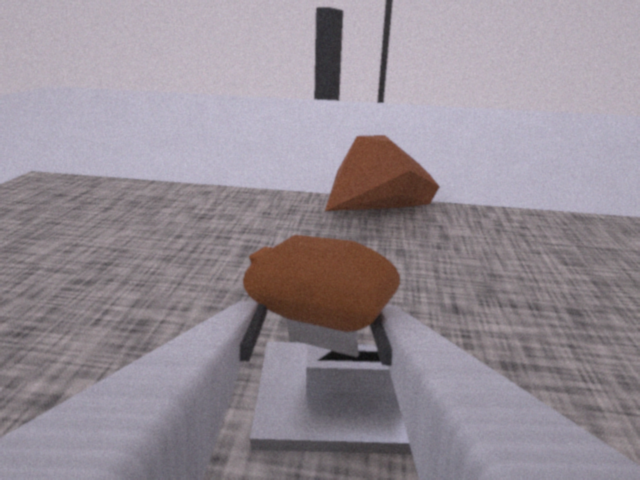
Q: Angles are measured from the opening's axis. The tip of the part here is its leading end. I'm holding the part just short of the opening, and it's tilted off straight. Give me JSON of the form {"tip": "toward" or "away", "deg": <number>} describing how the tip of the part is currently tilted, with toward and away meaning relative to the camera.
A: {"tip": "toward", "deg": 7}
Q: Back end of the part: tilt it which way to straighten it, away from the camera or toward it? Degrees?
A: Toward the camera, 7°
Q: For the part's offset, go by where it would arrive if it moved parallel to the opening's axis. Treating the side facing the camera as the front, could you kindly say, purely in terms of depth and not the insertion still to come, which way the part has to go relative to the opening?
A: Toward the back
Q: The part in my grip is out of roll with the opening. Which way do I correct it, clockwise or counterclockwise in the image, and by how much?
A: Counterclockwise, by 28°.
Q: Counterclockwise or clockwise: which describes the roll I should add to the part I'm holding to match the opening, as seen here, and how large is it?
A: Counterclockwise, 28°.
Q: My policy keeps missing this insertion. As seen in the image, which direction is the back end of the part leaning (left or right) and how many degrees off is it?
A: Left, 7 degrees
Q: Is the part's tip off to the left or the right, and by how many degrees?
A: The right, 7°
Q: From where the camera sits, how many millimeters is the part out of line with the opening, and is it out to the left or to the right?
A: 10.7 mm, to the left
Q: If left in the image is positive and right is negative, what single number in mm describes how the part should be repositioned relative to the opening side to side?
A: -10.7 mm
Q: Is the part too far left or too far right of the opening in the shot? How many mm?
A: Left, 10.7 mm
